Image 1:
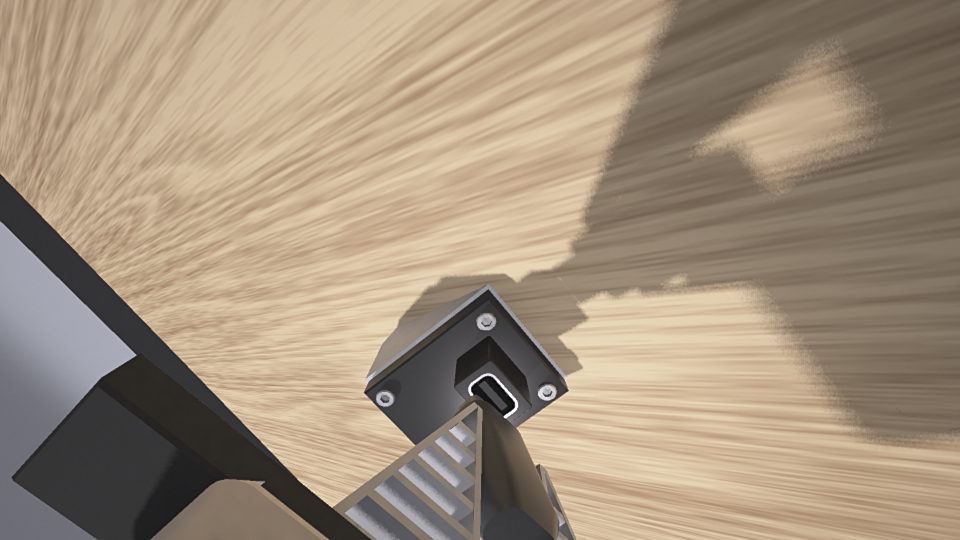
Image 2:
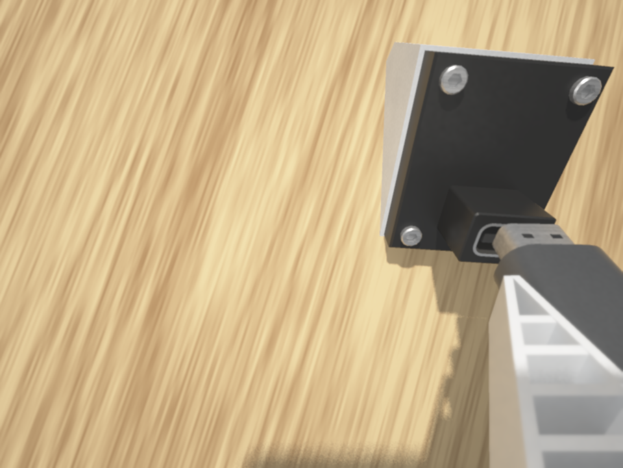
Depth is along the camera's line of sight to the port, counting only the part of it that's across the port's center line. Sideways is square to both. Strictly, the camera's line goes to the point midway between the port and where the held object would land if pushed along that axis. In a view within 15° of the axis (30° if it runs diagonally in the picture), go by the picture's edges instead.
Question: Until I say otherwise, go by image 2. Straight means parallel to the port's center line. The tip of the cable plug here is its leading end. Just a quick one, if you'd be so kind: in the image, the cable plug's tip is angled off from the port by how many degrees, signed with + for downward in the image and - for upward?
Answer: -8°
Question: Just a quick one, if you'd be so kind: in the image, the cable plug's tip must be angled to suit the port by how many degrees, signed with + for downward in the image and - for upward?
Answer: +8°
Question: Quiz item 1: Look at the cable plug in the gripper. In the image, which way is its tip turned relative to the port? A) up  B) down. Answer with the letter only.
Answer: A
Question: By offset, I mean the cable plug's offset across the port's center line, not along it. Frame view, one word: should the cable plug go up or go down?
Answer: down
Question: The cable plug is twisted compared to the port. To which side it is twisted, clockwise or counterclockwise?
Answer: Counterclockwise
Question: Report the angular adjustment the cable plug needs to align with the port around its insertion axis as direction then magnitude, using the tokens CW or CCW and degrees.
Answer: CW 4
